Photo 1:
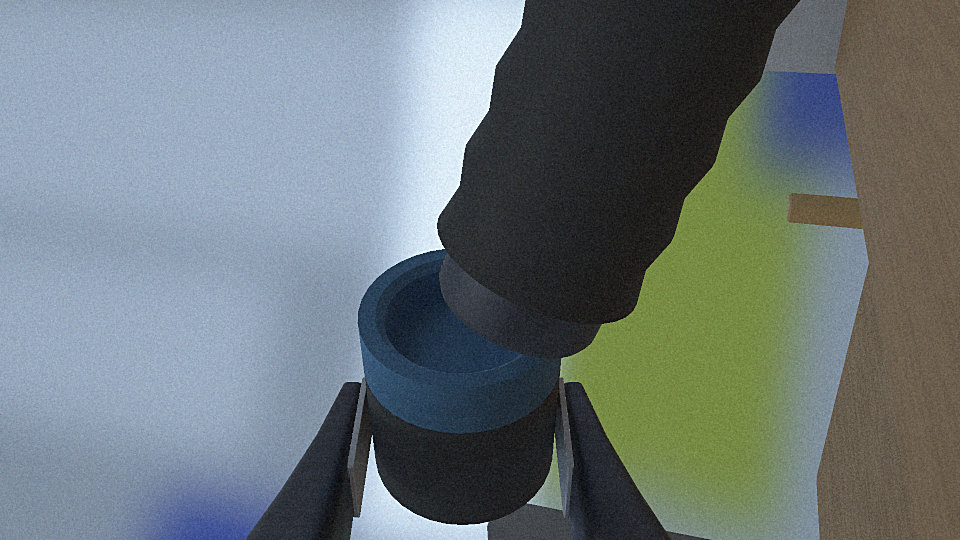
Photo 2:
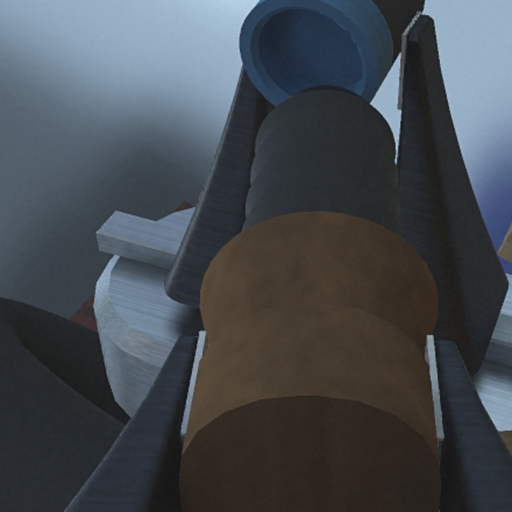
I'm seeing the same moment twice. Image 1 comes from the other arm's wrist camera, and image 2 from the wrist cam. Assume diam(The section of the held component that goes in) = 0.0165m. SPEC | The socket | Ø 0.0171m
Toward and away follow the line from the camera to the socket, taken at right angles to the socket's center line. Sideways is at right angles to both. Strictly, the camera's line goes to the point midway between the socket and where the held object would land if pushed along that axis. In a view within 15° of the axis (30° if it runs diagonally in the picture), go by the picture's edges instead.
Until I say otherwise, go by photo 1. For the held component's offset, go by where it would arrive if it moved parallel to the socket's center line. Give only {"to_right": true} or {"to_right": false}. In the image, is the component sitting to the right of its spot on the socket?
{"to_right": true}
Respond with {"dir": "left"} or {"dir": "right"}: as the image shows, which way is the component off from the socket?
{"dir": "right"}
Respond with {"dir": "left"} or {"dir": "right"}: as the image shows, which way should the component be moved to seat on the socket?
{"dir": "left"}
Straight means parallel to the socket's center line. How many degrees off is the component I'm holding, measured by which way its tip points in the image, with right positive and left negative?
-20°
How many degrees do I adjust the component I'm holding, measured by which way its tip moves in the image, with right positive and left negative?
20°
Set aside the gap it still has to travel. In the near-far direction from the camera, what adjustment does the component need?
Move it farther from the camera.
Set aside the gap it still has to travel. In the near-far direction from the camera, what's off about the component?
It's too near the camera.
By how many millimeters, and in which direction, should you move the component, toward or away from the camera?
6.7 mm away from the camera
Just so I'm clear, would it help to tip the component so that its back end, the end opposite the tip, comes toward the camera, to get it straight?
Yes
